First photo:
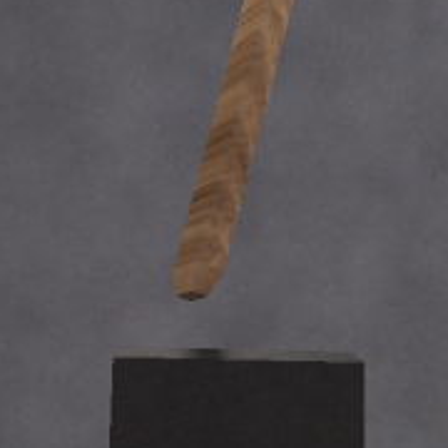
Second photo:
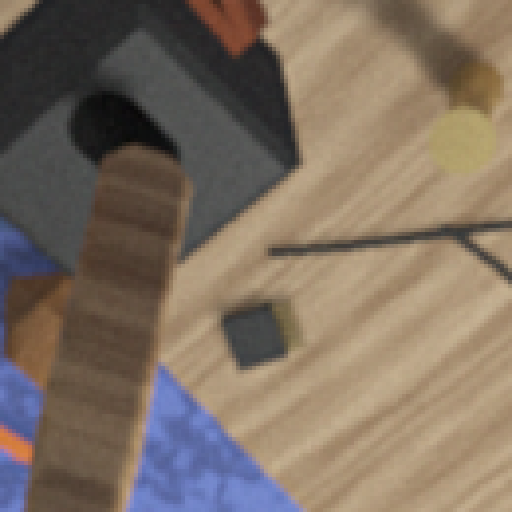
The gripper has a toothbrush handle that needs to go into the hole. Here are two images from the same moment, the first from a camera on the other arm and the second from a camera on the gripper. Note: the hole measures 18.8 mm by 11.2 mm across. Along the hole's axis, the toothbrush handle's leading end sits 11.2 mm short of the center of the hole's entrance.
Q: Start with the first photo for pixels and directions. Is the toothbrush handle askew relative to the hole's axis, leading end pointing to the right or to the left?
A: left
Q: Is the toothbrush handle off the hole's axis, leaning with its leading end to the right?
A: no
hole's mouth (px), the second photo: x=124, y=144
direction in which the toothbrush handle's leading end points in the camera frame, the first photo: [-0.24, 0.96, -0.13]
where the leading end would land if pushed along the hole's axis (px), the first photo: x=189, y=362
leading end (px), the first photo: x=191, y=296
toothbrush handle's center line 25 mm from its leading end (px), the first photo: x=227, y=155
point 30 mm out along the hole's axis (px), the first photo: x=222, y=187
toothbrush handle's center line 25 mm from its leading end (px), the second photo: x=124, y=277
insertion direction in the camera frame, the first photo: [-0.02, 0.99, -0.14]
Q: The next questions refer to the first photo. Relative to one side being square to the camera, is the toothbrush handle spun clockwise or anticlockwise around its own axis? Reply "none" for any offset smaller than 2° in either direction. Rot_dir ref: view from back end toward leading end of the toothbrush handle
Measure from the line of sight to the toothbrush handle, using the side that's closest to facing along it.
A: anticlockwise
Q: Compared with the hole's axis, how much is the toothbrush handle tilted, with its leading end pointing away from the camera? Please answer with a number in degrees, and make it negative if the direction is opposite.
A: 1
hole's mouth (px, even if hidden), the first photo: x=218, y=363
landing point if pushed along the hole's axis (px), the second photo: x=148, y=121
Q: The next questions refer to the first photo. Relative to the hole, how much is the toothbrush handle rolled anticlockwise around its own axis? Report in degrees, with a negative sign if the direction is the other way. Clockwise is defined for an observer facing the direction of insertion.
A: 29
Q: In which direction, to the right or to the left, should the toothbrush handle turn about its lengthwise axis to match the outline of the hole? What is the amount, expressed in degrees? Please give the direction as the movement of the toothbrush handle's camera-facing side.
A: 29° left
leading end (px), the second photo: x=150, y=159
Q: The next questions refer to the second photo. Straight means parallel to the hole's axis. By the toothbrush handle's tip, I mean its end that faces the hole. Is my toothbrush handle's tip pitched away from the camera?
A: No.
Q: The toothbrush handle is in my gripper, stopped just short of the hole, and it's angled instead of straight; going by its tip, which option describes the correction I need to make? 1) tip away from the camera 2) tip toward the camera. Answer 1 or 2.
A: 1
